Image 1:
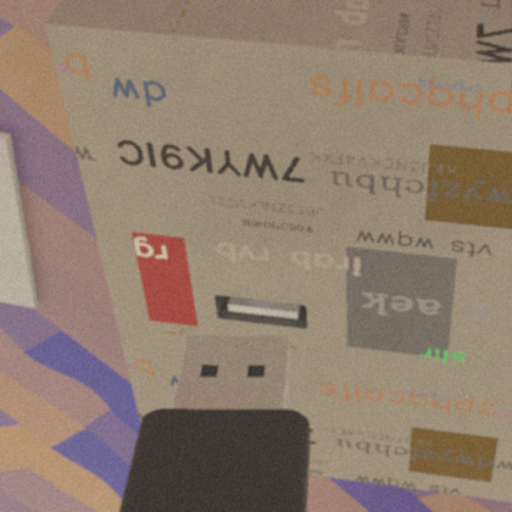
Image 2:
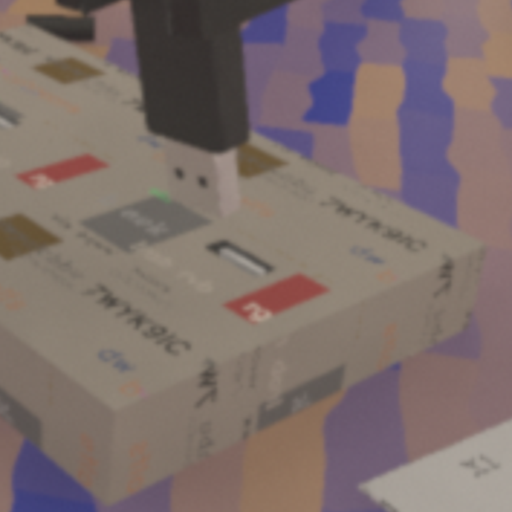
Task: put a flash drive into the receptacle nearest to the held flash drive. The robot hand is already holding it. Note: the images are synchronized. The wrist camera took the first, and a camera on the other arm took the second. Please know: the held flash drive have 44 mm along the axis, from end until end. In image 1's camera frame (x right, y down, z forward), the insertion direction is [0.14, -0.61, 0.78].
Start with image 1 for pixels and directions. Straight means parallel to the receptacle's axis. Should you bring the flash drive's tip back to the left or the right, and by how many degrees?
The right, 5°

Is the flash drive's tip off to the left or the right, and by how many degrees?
The left, 5°

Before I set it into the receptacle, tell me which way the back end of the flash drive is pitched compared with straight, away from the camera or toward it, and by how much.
Toward the camera by 9°

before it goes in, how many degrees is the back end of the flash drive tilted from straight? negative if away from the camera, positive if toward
+9°

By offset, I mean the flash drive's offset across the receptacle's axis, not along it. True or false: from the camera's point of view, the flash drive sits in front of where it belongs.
True

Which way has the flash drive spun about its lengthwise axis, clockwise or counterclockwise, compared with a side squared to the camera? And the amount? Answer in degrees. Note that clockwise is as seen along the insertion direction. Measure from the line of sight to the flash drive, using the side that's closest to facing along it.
Counterclockwise, 10°
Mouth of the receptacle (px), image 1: (261,312)
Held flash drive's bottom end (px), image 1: (239,347)
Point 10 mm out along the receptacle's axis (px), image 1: (244,375)
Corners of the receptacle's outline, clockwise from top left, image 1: (214,294), (306,305), (307,329), (217,318)
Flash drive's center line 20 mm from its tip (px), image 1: (217,495)
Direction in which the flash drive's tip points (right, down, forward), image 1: [0.01, -0.50, 0.86]
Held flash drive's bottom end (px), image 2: (204,204)
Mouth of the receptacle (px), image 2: (239,257)
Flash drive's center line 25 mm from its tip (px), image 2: (189,57)
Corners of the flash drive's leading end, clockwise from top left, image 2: (169,200), (189,189), (241,208), (221,219)
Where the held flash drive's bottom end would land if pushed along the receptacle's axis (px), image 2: (197,271)
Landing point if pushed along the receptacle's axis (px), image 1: (262,268)

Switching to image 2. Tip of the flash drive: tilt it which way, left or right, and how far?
11° to the left

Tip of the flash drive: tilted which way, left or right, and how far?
11° to the right
